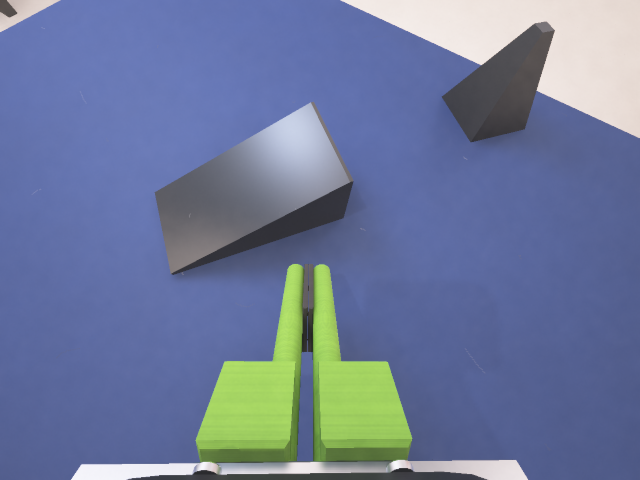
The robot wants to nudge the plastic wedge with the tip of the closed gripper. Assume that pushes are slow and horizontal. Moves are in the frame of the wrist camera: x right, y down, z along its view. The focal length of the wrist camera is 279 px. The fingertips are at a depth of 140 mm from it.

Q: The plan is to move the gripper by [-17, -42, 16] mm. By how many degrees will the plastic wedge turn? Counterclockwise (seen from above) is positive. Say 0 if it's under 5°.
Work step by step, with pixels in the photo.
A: The push goes from [308, 282] to [279, 203].
In the photo, it goes mostly up.
The center of mass is at [270, 187]. Projected to the push's height, it's at [268, 175].
The push's line passes through the center of mass.
Pushing up, through the center of mass, slides it with almost no turn.
Answer: 0

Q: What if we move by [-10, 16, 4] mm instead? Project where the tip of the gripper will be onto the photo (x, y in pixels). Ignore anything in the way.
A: [290, 312]

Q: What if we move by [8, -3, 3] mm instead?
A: [324, 276]

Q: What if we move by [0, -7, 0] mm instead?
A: [308, 269]
